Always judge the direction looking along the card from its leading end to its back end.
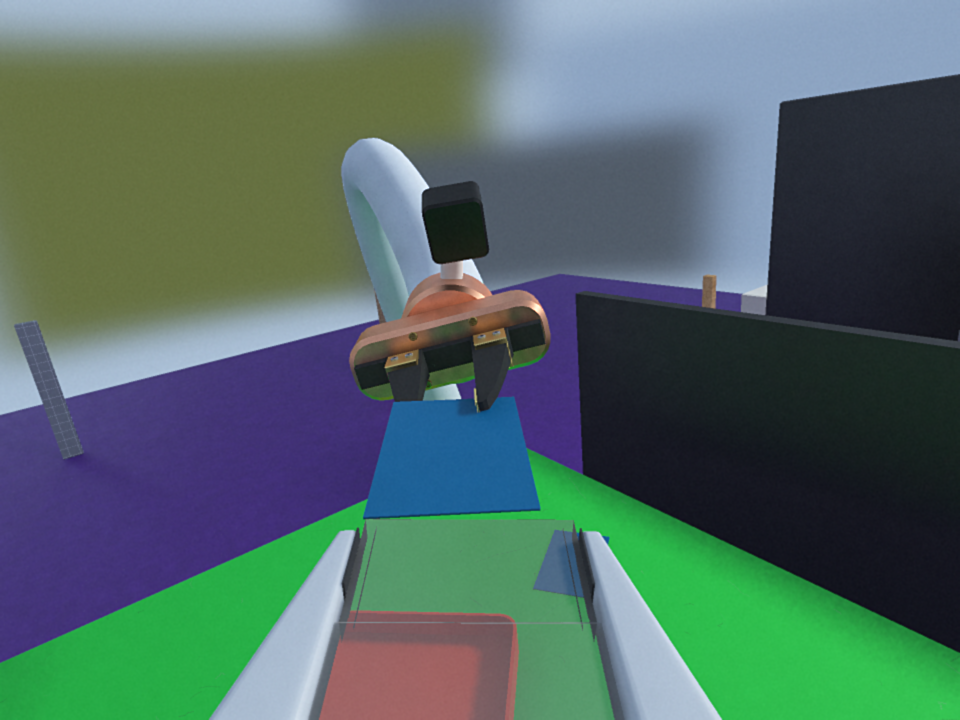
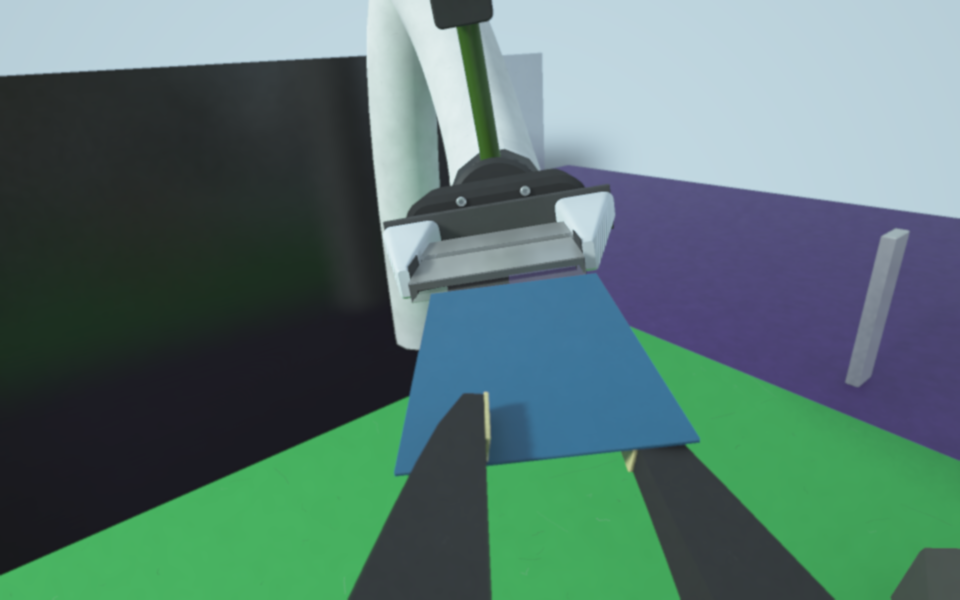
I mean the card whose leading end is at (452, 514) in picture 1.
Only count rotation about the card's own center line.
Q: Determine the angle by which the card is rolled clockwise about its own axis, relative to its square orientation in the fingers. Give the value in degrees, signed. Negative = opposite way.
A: 12
